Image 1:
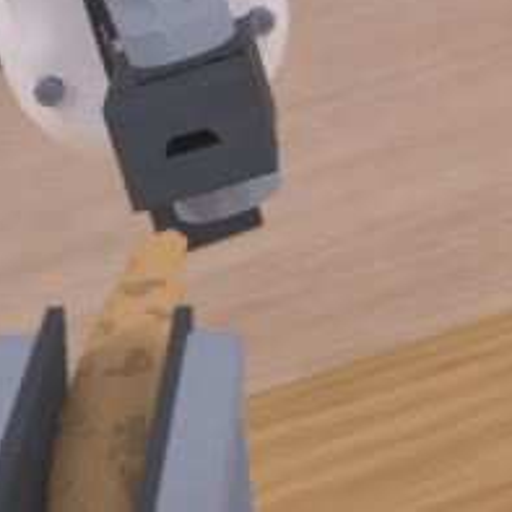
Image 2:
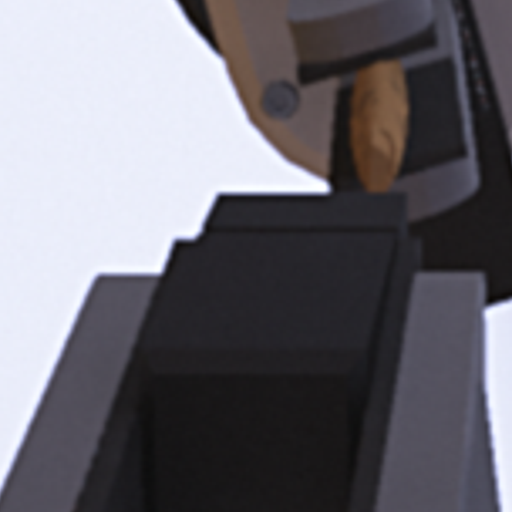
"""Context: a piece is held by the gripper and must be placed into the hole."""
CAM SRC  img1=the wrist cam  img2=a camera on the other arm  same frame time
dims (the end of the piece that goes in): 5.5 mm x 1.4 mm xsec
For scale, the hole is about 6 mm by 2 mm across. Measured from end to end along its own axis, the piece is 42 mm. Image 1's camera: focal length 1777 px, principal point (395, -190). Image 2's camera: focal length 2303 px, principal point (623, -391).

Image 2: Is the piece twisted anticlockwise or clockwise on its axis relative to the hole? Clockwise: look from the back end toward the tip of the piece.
Anticlockwise
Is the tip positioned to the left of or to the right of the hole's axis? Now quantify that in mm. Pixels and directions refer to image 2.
Right, 1.4 mm
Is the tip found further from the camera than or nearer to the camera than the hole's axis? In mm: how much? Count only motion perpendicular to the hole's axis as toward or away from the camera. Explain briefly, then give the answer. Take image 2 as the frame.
Image 2: tip at (378, 180), hole at (315, 313)
Image 1: tip at (156, 241), hole at (190, 142)
Let g be the gap along the axis, d the offset away from image 2's camera, and s the offset to the right in image 2
s ≈ 1.4 mm
In image 2 it looks 10.3 mm out along the axis: 0.4 g - 0.91 d + 0.01 s = 10.3
In image 1 it looks 8.8 mm out along the axis: 0.31 g + 0.61 d - 0.73 s = 8.8
Solving: g = 28.9 mm, d = 1.4 mm
Final answer: Further, 1.4 mm
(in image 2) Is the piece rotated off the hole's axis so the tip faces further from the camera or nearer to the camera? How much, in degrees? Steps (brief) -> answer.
Tip at (378, 180)
30 mm back along its center line: (379, 93)
If it were straight, that would be at (415, 60)
The difference has a component of 40.8 px further from the camera
At about 11.2 px/mm, that's 40.8 / 11.2 = 3.6 mm
Its back end leans asin(3.6 / 30) = 7° that way, so its tip points nearer to the camera
Final answer: Nearer, 7°
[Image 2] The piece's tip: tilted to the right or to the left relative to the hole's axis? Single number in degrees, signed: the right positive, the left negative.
4
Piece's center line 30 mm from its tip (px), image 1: (108, 446)
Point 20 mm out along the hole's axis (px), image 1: (183, 210)
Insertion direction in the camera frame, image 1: [-0.08, -0.13, 0.99]
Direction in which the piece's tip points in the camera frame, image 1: [-0.02, -0.25, 0.97]
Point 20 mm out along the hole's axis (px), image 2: (352, 198)
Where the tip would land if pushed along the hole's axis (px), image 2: (329, 342)
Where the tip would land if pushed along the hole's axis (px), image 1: (171, 139)
